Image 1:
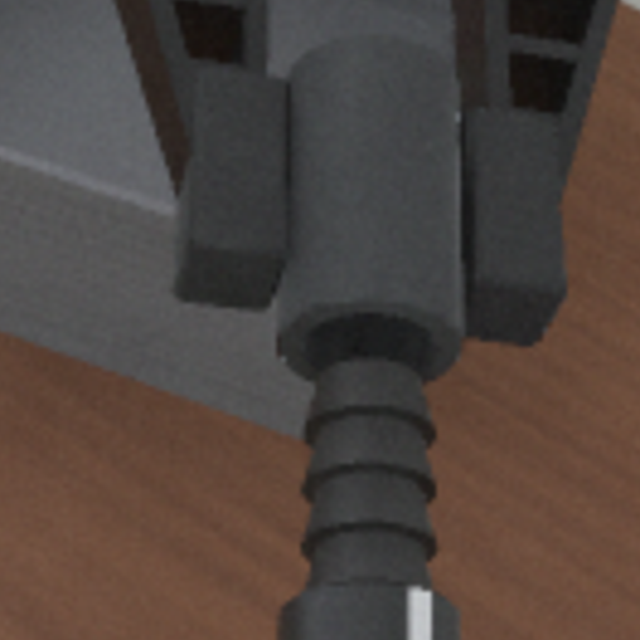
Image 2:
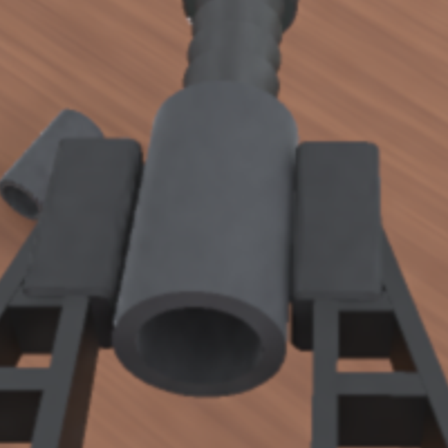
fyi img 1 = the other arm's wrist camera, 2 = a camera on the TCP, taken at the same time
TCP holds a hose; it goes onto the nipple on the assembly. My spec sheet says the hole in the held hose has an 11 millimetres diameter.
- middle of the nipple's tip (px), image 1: [369, 383]
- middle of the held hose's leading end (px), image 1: [369, 349]
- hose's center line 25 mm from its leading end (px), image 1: [371, 101]
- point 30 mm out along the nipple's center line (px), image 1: [369, 77]
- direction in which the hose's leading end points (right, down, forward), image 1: [-0.01, 0.90, -0.44]
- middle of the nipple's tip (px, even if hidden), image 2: [228, 113]
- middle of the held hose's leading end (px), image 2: [226, 133]
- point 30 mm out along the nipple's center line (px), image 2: [203, 346]
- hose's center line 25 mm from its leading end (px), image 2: [200, 334]
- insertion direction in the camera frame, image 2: [0.00, -0.59, 0.81]
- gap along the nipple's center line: 3.1 mm
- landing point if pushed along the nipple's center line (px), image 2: [228, 113]
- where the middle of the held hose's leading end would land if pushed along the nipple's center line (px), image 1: [369, 383]

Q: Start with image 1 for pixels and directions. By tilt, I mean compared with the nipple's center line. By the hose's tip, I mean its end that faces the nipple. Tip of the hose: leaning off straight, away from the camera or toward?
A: Toward

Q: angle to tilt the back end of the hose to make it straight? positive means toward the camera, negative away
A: +2.2°

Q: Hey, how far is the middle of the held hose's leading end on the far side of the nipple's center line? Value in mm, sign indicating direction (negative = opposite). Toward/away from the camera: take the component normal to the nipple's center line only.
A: 0.0
